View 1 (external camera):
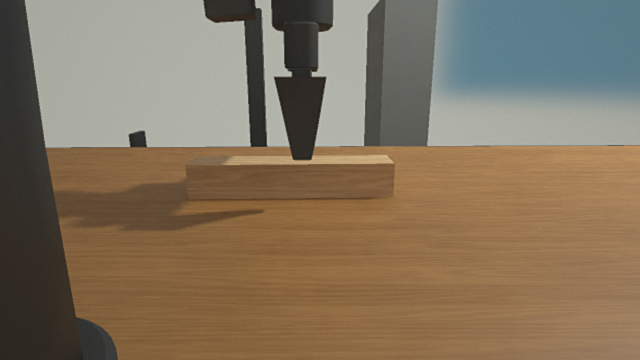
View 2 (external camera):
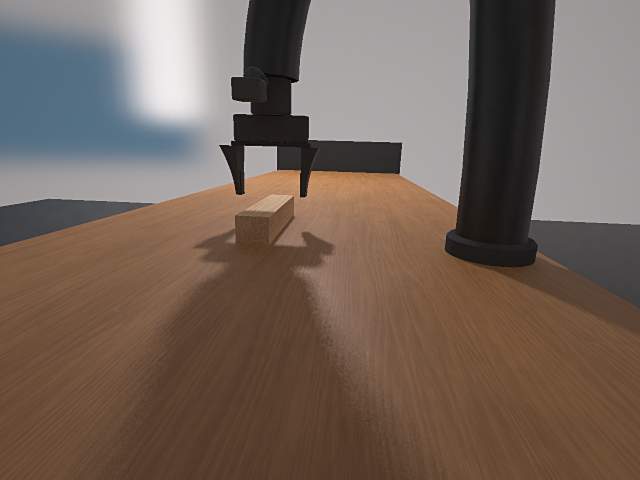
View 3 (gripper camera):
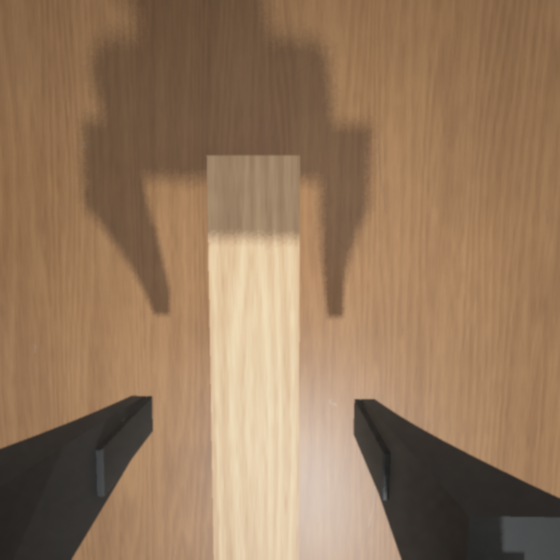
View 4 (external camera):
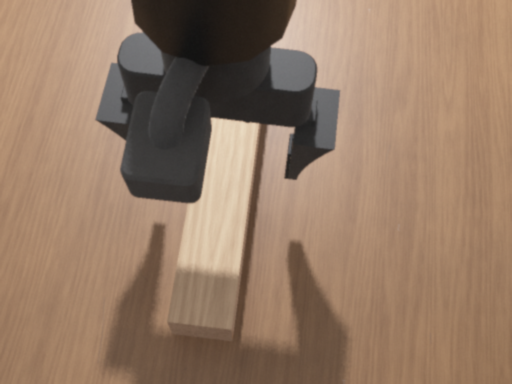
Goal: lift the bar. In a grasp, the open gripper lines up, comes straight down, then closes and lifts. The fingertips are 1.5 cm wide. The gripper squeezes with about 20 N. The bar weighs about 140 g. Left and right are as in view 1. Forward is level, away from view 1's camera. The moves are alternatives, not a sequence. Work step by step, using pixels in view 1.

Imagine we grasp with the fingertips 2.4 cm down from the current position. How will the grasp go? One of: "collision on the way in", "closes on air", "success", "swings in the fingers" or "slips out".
Open fingertips: (305, 164) and (303, 186)
Their height above the table: 1.8 cm
Way in: clear.
The fingers overlap it by 1.4 cm from their tips.
Width at the pads: 3.8 cm
Once gripped, the pads press on it head-on.
Weight: about 140 g
Center of mass: (292, 176), 1.2 cm horizontally from the middle of where it's gripped
The pads can hold that.
Answer: success

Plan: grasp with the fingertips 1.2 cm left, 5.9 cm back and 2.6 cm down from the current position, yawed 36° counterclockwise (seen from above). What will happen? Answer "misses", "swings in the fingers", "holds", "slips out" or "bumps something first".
Open fingertips: (263, 183) and (315, 208)
Their height above the table: 1.6 cm
Way in: a finger hits the bar at (267, 165).
Answer: bumps something first

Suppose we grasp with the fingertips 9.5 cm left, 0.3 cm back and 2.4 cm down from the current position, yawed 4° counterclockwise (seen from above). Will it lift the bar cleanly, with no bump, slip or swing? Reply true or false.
Open fingertips: (212, 165) and (193, 187)
Their height above the table: 1.7 cm
Way in: clear.
The fingers overlap it by 1.5 cm from their tips.
Width at the pads: 3.8 cm
Once gripped, the pads press on it head-on.
Weight: about 140 g
Center of mass: (292, 176), 8.4 cm horizontally from the middle of where it's gripped
The pads can hold that.
Answer: true

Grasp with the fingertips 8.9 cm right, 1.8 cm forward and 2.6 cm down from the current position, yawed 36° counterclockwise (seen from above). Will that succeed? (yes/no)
Open fingertips: (366, 164) and (427, 180)
Their height above the table: 1.5 cm
Way in: clear.
The fingers overlap it by 1.7 cm from their tips.
They meet a corner or a slope.
That's too steep for friction to hold.
Answer: no
